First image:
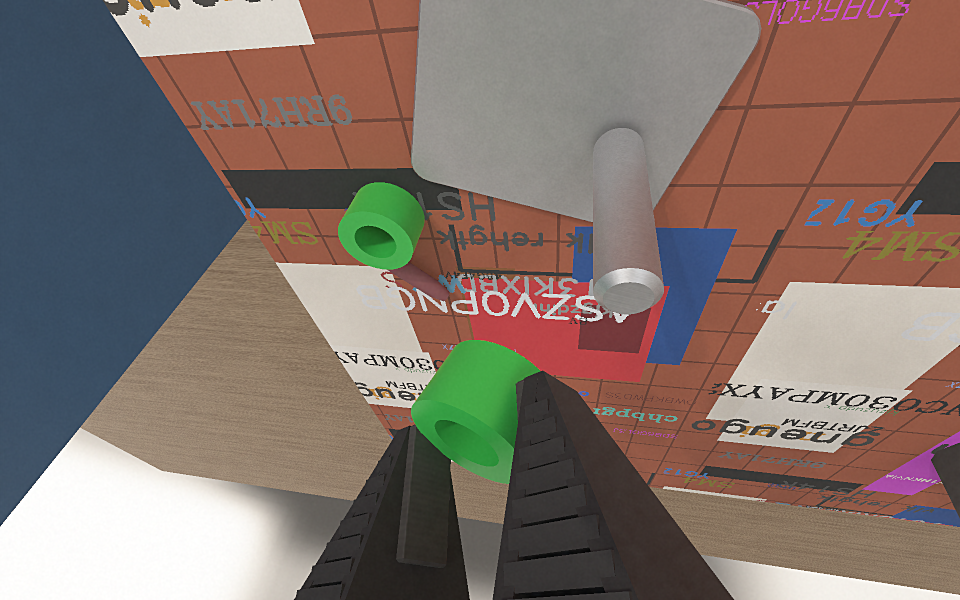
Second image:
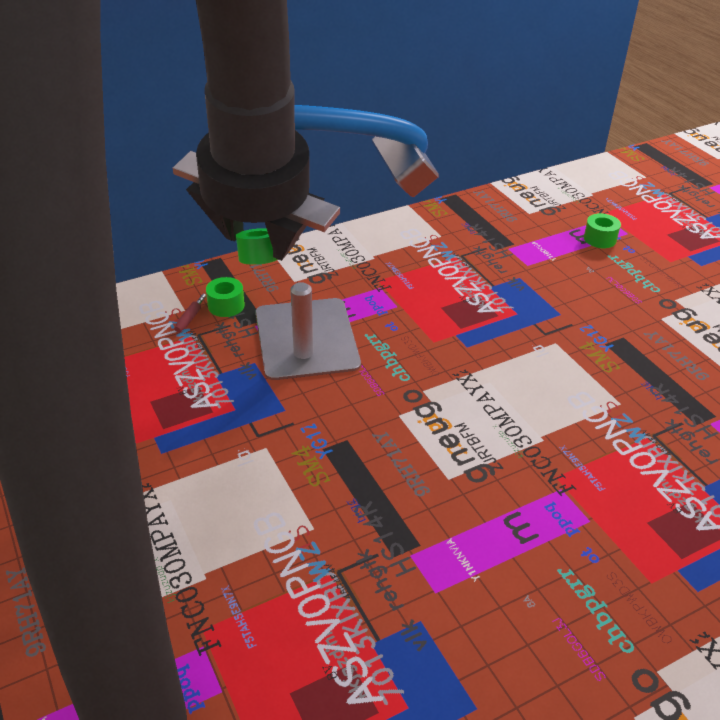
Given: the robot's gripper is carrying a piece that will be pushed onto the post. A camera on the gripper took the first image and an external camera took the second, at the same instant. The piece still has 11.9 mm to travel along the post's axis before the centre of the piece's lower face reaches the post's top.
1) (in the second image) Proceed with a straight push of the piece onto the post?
No. Tilt the piece's tail end 2.1 degrees right and 18.9 degrees closer to the camera, pivoting on its leading end. Shift the piece 26.7 mm right and 17.9 mm closer to the camera. Then guide it straight on.
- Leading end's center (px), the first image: (502, 381)
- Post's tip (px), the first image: (628, 298)
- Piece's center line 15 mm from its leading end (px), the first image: (471, 434)
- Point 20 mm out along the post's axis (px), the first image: (633, 382)
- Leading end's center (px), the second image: (259, 258)
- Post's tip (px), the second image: (300, 286)
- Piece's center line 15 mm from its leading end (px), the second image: (257, 237)
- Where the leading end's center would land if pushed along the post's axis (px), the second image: (260, 273)
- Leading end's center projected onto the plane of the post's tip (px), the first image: (508, 340)
